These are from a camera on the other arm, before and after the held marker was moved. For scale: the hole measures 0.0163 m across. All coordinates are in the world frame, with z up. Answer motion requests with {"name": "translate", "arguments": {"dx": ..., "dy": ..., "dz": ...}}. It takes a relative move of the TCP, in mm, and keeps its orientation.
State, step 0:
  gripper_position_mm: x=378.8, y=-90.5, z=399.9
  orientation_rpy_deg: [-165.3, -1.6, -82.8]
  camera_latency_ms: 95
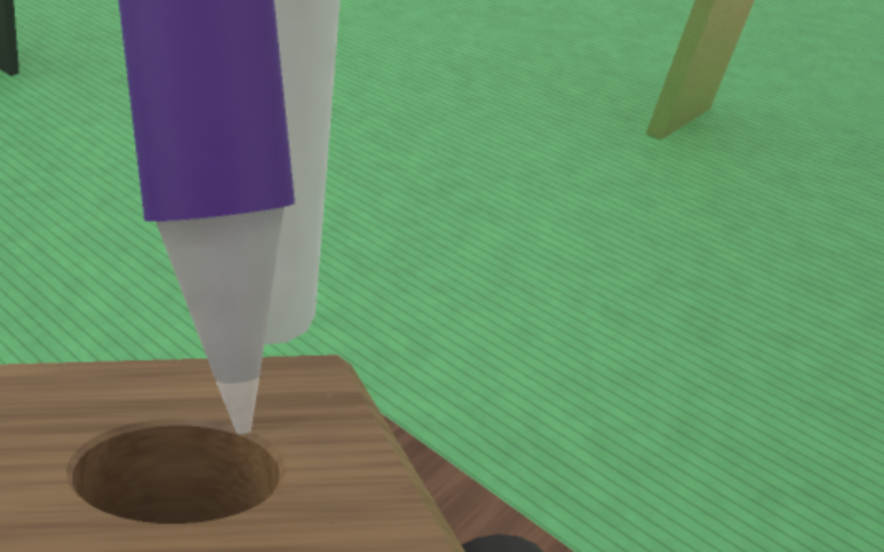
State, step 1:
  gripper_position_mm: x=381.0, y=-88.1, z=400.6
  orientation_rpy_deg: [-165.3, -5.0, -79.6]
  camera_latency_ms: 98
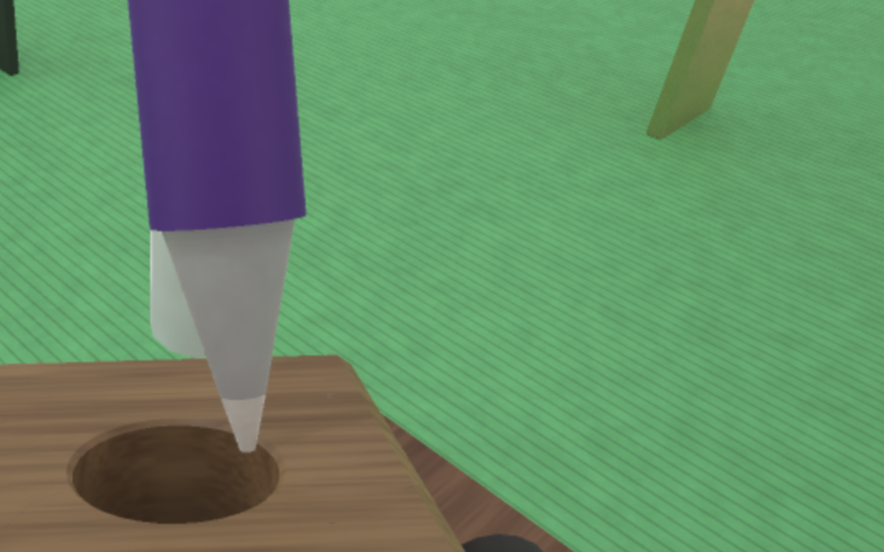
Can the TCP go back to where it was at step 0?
{"name": "translate", "arguments": {"dx": -2.2, "dy": -2.4, "dz": -0.7}}

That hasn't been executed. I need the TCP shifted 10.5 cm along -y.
{"name": "translate", "arguments": {"dx": 0.0, "dy": -105.0, "dz": 0.0}}
